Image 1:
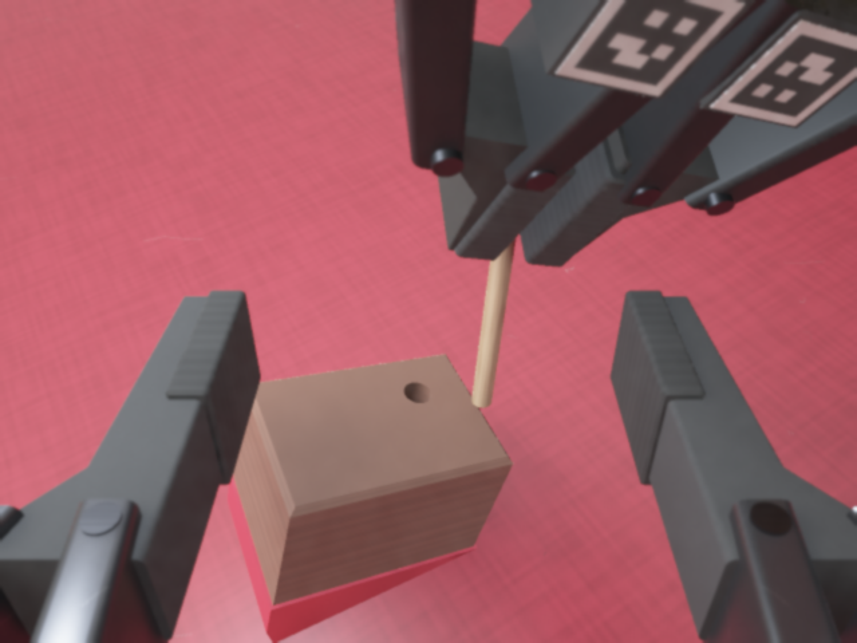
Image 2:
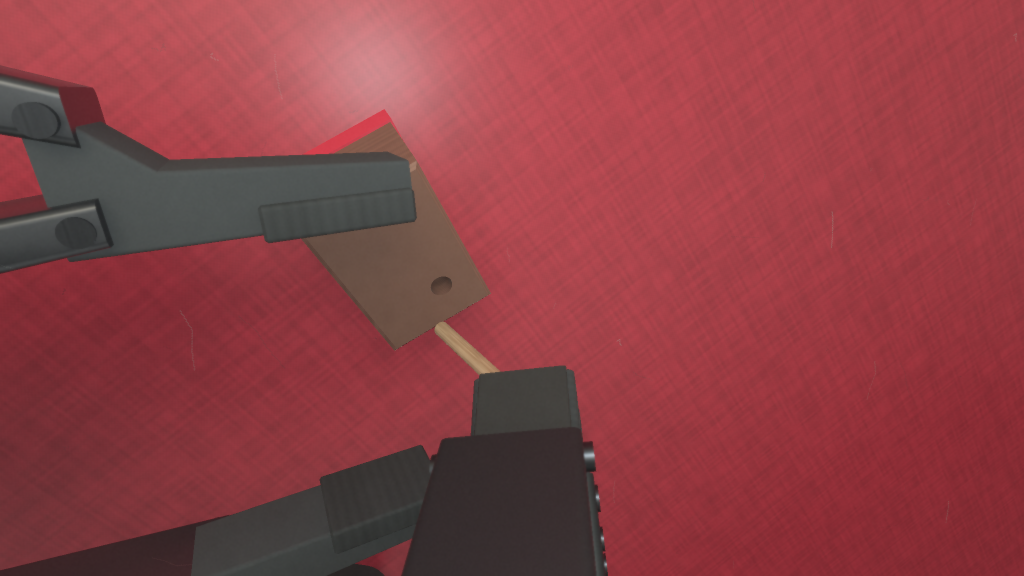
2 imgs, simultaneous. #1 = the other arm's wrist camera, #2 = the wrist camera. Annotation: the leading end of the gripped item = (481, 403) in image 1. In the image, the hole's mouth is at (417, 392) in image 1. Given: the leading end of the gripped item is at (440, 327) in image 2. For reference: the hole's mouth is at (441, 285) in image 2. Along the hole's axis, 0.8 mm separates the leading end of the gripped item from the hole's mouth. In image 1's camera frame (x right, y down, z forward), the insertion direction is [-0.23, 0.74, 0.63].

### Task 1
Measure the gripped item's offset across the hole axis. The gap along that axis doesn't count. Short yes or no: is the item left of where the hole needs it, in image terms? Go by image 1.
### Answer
No
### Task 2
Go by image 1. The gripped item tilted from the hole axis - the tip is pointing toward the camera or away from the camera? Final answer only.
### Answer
Toward
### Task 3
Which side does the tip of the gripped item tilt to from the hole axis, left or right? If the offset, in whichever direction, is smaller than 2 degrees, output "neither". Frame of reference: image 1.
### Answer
Right
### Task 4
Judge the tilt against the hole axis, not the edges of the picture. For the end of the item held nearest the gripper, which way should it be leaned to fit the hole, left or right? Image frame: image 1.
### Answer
right
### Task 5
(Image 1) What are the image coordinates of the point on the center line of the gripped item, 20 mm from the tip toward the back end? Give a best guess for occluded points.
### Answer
(493, 321)
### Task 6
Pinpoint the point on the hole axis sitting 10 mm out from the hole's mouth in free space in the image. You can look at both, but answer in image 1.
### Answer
(428, 359)
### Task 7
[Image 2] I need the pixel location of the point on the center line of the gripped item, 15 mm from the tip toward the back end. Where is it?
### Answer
(466, 351)
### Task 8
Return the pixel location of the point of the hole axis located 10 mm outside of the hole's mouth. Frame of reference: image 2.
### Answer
(452, 306)
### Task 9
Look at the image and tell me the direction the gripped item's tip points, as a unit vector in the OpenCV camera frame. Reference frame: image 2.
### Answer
[-0.56, -0.37, 0.74]
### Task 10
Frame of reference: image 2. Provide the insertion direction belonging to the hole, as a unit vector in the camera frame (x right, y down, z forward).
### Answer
[-0.38, -0.54, 0.75]
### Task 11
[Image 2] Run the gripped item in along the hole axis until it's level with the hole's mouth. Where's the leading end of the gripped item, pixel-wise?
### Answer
(439, 326)
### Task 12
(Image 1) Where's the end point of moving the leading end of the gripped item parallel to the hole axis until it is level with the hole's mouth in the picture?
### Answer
(480, 406)
